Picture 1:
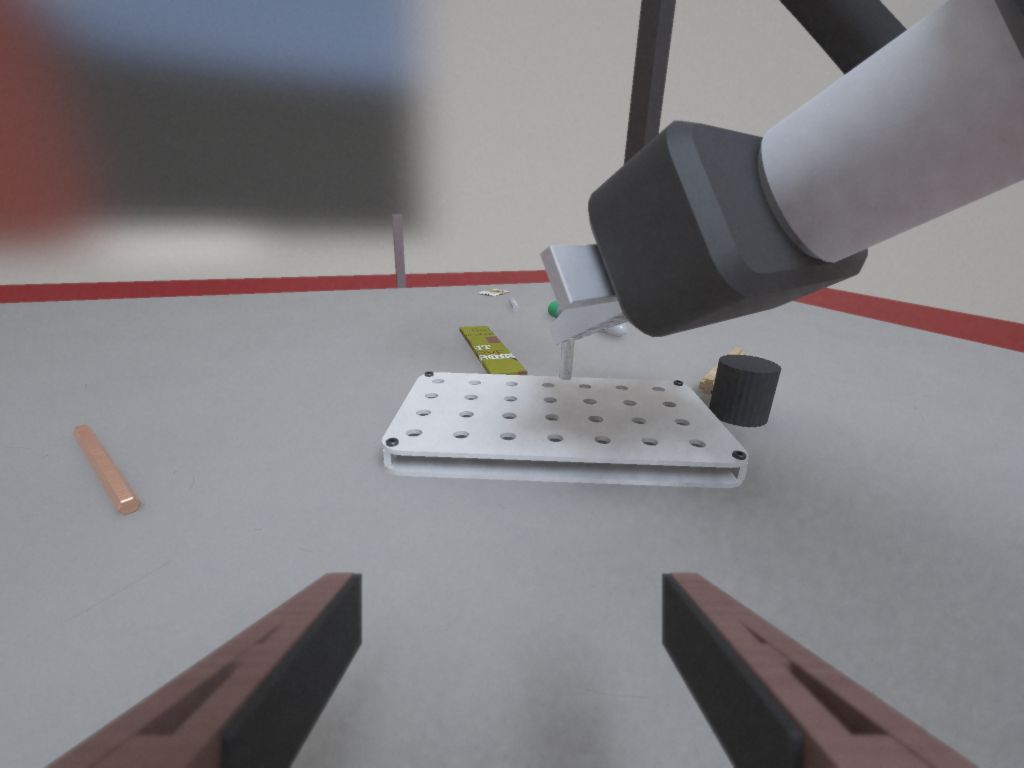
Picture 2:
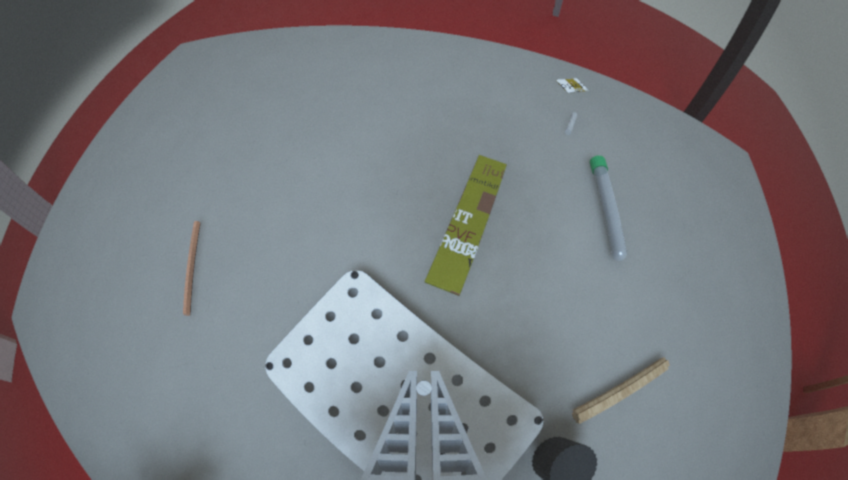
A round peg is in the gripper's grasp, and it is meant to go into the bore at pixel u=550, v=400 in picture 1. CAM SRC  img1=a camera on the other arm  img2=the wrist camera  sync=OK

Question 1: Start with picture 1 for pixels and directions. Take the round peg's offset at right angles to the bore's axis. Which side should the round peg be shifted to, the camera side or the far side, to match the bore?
The camera side, 7 mm.

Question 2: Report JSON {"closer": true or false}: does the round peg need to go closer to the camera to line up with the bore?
{"closer": true}

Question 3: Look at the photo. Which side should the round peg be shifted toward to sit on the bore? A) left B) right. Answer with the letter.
A

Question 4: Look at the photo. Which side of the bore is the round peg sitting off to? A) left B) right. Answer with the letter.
B
